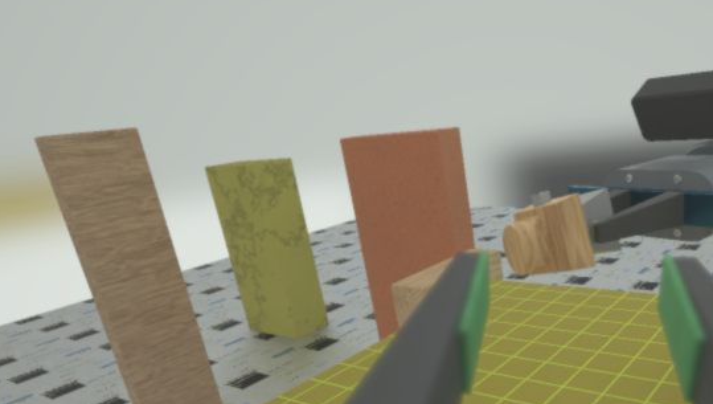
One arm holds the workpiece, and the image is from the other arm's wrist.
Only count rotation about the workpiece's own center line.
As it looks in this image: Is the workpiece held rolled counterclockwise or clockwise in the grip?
Counterclockwise
